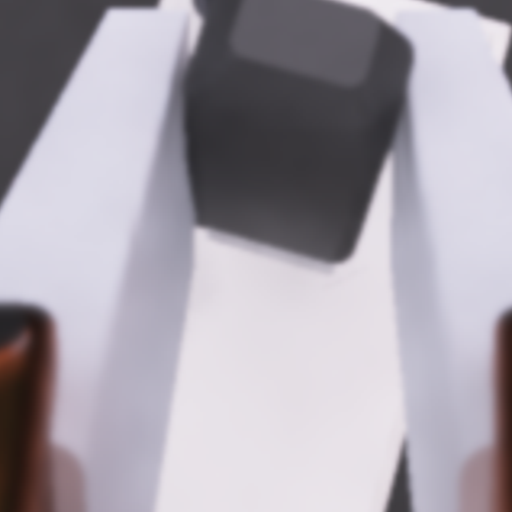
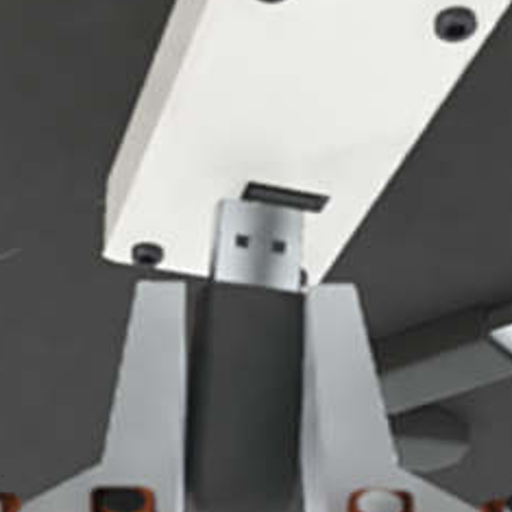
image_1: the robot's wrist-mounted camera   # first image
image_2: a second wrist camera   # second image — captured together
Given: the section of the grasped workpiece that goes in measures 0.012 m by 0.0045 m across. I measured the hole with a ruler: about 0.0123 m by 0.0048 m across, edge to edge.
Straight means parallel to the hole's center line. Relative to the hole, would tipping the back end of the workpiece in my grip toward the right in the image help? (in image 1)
No
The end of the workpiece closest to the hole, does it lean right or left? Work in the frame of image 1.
It leans left.
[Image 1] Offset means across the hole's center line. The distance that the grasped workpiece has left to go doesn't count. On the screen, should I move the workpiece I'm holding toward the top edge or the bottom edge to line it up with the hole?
top
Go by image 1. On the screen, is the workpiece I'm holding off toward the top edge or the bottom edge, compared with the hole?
bottom
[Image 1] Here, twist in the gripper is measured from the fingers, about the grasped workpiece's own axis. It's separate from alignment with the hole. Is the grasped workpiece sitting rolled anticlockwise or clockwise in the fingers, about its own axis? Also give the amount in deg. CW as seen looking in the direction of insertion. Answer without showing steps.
Clockwise, 15.3°
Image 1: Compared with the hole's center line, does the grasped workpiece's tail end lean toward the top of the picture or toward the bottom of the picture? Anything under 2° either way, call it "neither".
Up
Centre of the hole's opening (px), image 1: (236, 212)
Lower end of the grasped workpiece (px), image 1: (275, 235)
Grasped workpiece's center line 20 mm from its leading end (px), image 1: (285, 164)
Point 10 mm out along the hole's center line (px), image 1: (230, 213)
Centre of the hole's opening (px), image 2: (285, 197)
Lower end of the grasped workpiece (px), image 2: (258, 208)
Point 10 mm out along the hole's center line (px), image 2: (286, 258)
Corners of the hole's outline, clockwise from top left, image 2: (248, 180), (332, 195), (320, 214), (238, 199)
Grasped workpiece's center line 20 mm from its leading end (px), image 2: (248, 350)
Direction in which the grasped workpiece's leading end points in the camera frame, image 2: [0.08, -0.98, 0.17]
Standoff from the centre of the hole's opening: 3 mm
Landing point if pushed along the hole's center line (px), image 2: (258, 188)
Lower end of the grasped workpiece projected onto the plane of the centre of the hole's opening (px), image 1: (276, 234)
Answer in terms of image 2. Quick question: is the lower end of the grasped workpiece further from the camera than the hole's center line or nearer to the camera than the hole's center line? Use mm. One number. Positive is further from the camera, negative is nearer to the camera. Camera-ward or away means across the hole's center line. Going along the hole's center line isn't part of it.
-2
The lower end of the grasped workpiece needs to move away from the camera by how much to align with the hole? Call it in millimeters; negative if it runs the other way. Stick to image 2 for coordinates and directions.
2
